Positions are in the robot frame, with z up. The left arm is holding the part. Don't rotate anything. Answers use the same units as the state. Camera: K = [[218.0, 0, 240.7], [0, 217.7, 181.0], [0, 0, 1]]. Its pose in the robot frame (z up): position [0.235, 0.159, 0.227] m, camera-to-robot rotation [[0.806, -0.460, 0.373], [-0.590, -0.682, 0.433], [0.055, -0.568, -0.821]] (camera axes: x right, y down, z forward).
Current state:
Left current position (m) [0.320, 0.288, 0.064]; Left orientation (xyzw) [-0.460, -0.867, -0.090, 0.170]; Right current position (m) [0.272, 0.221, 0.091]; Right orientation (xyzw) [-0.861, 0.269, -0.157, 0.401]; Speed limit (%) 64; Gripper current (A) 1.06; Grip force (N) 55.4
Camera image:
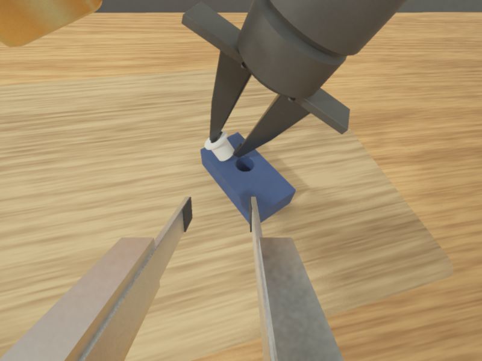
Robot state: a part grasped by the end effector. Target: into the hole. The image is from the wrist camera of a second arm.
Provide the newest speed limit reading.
64%
